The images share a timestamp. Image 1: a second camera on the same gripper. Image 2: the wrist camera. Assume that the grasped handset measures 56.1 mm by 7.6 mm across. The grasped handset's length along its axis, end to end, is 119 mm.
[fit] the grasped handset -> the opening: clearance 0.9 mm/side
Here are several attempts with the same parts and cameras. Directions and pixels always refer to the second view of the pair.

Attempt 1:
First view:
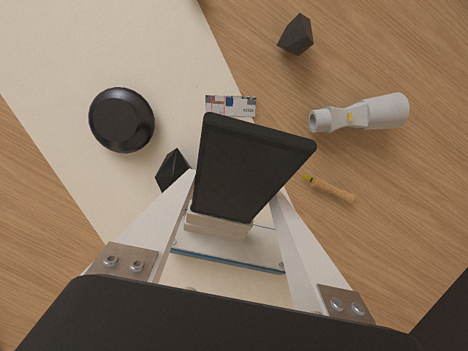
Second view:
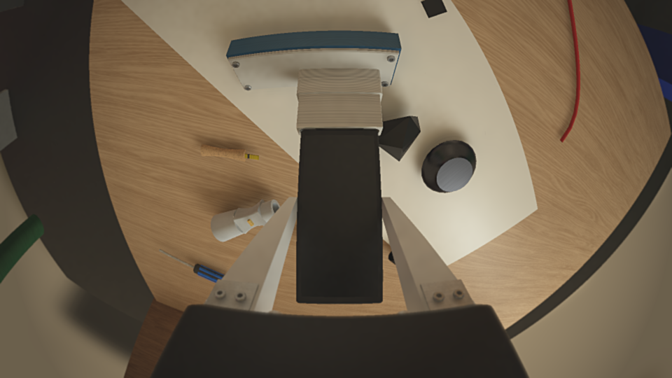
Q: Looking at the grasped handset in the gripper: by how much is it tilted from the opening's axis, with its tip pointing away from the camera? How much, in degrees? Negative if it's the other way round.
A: 0
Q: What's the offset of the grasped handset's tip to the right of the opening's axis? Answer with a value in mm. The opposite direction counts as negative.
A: 0
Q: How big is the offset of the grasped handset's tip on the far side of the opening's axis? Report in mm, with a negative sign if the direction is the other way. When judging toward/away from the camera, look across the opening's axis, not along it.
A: 0
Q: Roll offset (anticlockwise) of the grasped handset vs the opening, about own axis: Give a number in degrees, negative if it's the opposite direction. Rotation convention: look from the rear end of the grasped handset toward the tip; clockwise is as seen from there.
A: 0
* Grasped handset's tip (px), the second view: [339, 131]
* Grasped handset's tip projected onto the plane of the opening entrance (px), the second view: [339, 131]
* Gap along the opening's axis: 0 mm

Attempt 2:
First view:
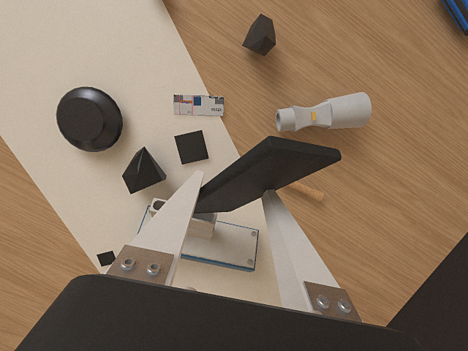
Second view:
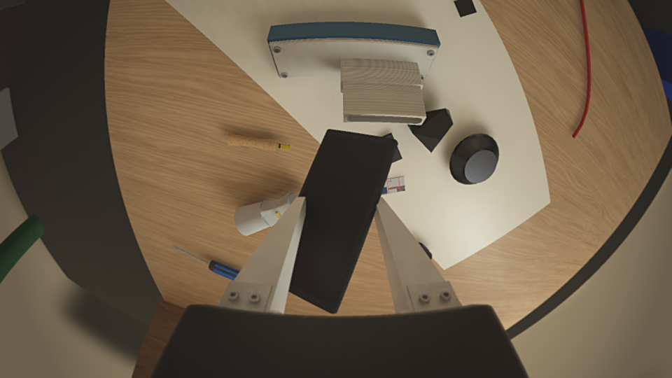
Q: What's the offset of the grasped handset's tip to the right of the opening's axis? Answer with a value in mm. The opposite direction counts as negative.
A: -18
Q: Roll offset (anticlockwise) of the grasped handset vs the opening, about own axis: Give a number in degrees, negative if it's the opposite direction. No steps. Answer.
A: 22
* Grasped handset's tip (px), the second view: [361, 135]
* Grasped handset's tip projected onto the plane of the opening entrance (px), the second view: [360, 119]
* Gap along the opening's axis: 13 mm

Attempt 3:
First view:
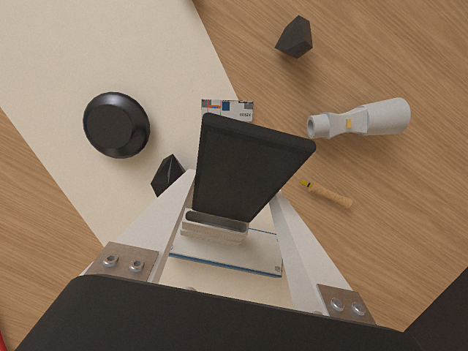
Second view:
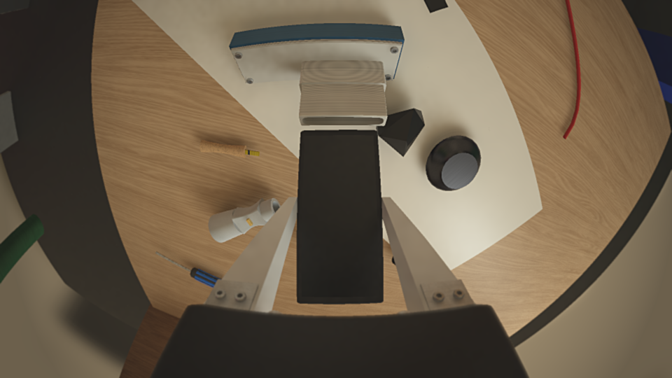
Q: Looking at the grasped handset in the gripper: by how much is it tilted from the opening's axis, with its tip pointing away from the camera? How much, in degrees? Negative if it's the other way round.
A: -2
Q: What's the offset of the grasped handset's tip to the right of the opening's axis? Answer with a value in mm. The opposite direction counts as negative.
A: -3
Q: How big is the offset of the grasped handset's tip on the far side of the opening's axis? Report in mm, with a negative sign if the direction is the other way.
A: 7
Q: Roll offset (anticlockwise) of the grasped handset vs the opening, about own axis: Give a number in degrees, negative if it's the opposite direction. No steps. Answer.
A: 0
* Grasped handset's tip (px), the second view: [339, 131]
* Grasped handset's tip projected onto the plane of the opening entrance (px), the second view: [339, 126]
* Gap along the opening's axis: 5 mm

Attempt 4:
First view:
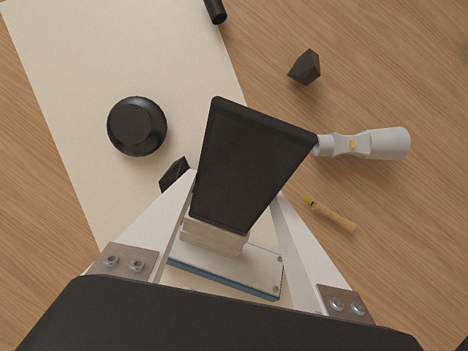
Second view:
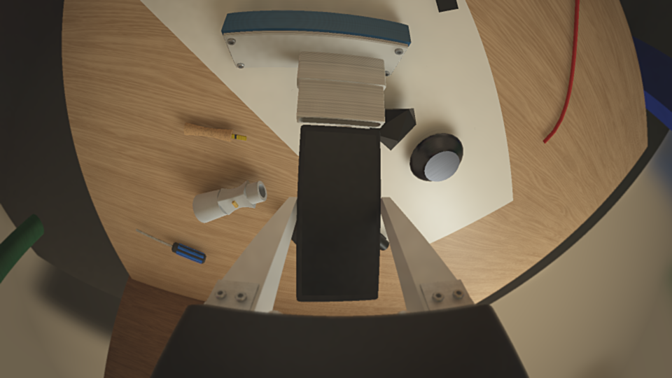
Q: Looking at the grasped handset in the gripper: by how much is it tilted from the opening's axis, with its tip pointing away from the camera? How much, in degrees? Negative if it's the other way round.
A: 0
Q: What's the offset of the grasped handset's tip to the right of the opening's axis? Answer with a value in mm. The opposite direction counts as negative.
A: 0
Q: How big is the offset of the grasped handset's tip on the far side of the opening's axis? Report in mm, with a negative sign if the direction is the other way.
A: 0
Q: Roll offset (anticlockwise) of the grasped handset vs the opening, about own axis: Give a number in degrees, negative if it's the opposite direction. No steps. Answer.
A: 0
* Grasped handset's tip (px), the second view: [341, 127]
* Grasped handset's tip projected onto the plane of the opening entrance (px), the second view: [341, 122]
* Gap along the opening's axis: 4 mm

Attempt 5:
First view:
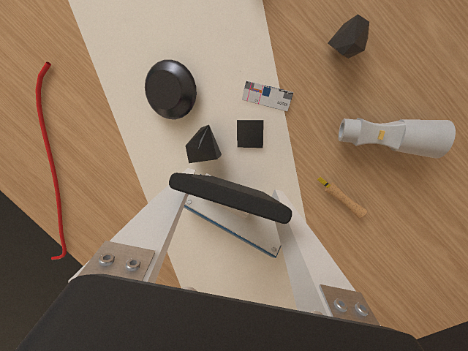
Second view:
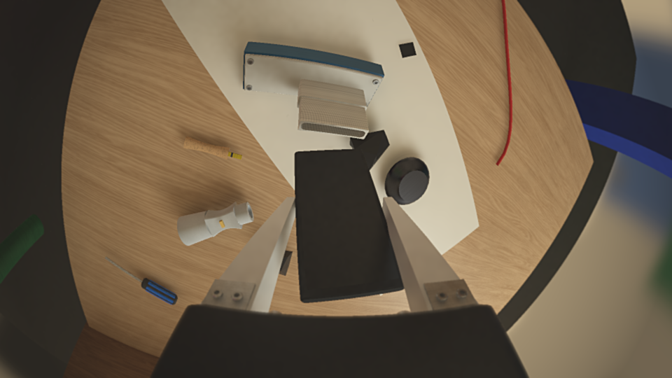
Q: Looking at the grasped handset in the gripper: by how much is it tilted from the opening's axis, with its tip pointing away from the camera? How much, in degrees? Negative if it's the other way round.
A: 18
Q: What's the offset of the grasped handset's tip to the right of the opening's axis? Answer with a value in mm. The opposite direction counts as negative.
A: -5
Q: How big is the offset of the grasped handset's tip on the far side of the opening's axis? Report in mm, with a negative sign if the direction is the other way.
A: 0
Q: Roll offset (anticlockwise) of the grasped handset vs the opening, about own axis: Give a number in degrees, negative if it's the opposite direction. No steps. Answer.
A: 12
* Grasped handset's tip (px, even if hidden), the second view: [328, 152]
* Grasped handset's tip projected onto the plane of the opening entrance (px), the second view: [327, 130]
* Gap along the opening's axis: 24 mm

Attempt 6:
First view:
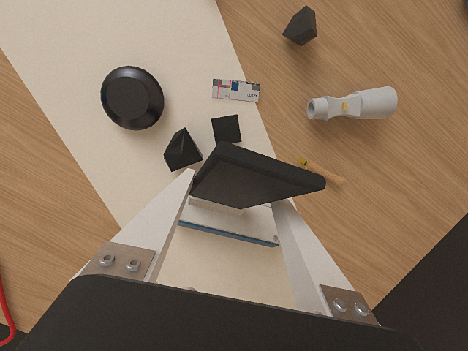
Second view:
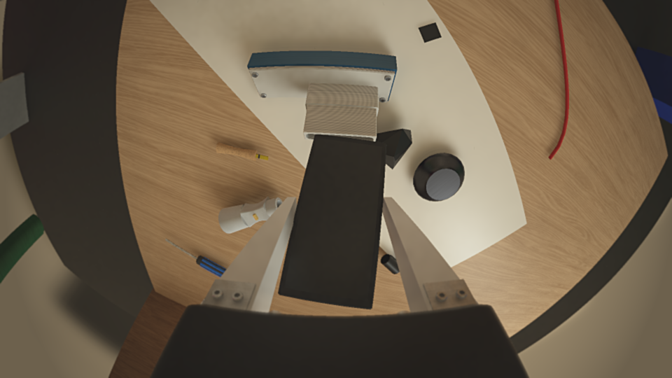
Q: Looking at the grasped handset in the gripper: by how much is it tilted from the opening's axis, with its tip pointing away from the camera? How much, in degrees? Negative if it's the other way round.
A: 11
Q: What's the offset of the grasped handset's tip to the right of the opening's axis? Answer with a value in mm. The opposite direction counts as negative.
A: 9
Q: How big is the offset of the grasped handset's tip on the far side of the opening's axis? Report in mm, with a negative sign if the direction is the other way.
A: -17
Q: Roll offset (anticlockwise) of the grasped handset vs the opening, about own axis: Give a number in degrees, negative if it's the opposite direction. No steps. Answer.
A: 0
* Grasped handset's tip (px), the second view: [350, 140]
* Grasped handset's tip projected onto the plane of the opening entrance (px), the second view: [351, 128]
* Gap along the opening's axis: 11 mm
